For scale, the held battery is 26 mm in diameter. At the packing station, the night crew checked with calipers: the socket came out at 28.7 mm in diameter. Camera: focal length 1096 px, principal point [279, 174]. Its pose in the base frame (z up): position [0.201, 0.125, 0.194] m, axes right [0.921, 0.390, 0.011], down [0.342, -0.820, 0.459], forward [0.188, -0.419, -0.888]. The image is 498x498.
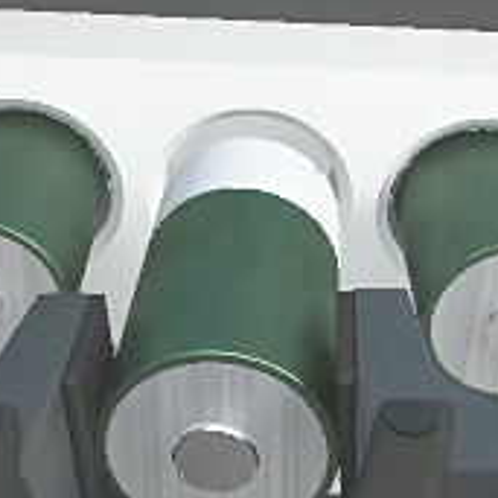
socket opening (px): [250, 202]
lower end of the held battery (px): [249, 217]
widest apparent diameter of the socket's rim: 179 px
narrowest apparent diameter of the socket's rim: 157 px
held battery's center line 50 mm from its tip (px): [216, 453]
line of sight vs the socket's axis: 29°
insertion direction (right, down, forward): [-0.01, -0.46, 0.89]
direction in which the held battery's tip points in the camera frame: [0.04, -0.46, 0.89]
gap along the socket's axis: 14.2 mm
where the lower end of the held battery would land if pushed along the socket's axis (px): [250, 172]
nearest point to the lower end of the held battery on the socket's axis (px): [249, 248]
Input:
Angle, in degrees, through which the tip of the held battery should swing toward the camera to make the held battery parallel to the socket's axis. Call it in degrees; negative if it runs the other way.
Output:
0
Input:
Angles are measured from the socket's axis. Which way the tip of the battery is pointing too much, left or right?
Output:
It points too much to the right.
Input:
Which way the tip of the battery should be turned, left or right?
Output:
It should be turned to the left.
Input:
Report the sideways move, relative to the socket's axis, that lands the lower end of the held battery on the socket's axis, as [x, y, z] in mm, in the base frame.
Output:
[2.0, -5.0, 0.0]
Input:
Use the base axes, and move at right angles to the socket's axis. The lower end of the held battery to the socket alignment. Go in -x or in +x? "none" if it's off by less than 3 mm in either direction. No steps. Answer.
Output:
none
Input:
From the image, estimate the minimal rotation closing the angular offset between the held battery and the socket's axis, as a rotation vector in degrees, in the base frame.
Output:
[-1, 3, 0]
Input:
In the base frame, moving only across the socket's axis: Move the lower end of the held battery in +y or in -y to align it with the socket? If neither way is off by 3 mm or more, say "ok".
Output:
-y
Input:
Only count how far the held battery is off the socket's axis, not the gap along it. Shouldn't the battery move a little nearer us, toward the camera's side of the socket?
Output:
No
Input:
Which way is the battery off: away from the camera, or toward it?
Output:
toward
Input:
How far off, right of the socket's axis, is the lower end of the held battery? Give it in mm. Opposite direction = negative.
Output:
-0.1
